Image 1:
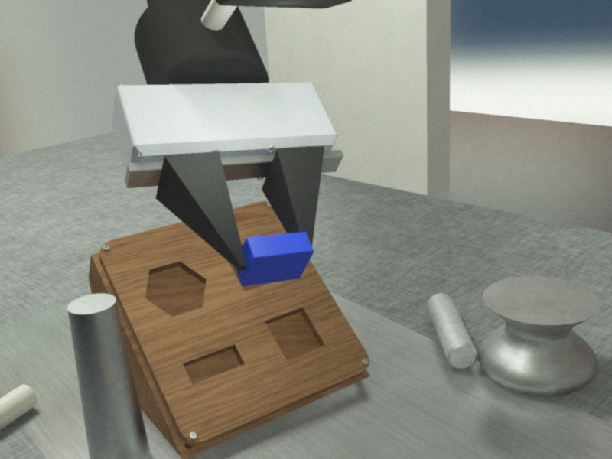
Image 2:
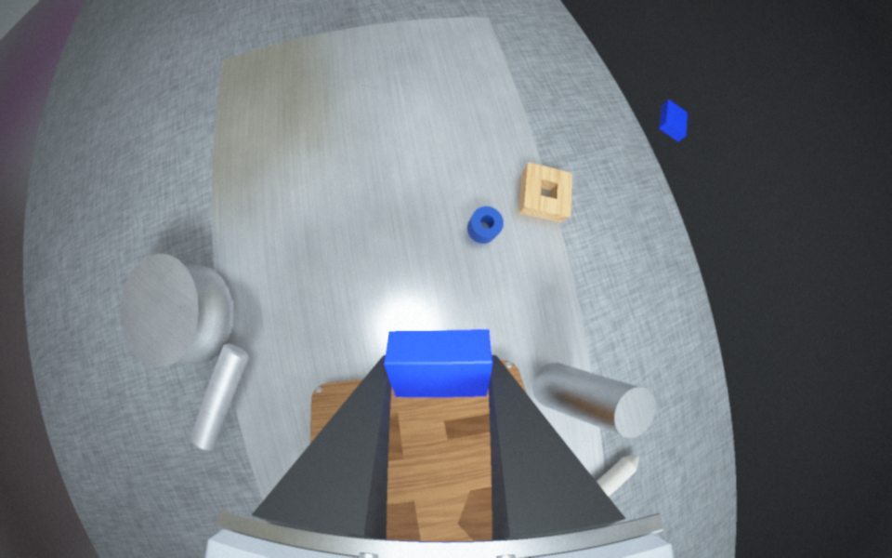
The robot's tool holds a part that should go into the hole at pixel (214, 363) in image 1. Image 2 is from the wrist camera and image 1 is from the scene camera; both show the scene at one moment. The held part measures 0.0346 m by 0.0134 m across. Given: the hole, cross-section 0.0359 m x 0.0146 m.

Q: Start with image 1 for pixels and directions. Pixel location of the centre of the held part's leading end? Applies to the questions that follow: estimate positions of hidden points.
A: (267, 273)

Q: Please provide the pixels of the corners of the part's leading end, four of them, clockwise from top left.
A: (235, 267), (291, 260), (298, 278), (242, 286)

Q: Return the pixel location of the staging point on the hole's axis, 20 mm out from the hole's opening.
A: (220, 348)

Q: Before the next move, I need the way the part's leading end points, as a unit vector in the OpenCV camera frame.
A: [-0.30, 0.61, 0.73]

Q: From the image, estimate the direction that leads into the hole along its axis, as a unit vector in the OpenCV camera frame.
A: [-0.29, 0.59, 0.76]

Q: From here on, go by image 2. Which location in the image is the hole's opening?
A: (475, 423)

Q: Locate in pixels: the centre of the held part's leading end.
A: (441, 382)

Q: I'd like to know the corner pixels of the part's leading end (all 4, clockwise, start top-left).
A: (399, 368), (483, 367), (485, 395), (397, 396)

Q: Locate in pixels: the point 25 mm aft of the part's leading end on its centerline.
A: (438, 348)

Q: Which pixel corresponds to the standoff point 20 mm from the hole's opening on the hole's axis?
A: (477, 409)

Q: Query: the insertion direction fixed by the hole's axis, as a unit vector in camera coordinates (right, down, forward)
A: [0.00, 0.71, 0.70]

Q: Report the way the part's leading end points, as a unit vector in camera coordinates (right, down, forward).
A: [0.03, 0.69, 0.72]

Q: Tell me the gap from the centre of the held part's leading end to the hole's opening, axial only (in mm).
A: 77 mm

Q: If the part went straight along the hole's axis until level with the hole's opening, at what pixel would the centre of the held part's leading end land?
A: (442, 445)

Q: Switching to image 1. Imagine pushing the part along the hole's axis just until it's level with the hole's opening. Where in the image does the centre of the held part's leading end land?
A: (237, 338)

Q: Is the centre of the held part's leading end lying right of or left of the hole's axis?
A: right

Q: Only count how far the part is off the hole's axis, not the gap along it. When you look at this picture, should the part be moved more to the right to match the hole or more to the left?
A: left

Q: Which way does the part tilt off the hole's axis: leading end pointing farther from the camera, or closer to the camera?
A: closer

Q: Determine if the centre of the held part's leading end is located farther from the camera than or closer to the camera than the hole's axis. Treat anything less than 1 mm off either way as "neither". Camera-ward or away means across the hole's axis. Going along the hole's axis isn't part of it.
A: farther

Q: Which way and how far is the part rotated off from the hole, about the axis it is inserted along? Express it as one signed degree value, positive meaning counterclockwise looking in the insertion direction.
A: -10°

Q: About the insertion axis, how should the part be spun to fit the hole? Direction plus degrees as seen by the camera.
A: CCW 10°
